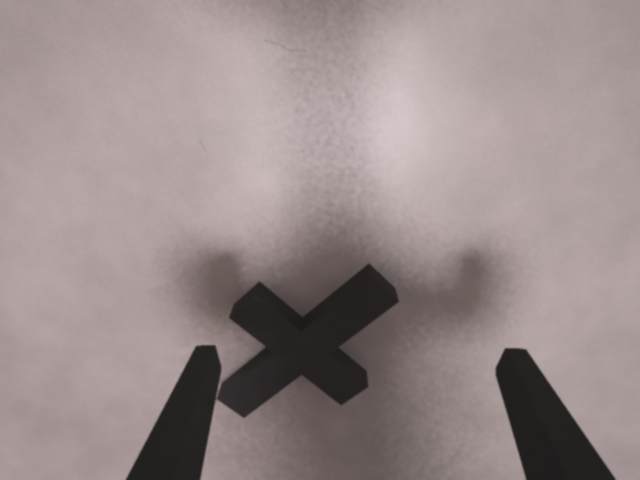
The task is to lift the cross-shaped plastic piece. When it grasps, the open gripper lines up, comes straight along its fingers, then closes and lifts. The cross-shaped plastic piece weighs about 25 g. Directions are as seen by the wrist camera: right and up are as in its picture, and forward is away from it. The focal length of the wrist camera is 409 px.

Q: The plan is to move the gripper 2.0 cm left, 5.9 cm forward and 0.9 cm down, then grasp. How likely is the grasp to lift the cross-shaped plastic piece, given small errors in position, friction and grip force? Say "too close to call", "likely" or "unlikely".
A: likely

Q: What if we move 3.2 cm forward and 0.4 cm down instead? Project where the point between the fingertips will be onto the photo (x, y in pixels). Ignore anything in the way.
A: (350, 344)

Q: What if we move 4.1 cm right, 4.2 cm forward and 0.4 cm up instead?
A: (445, 319)

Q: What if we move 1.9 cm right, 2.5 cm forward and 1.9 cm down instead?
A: (401, 389)
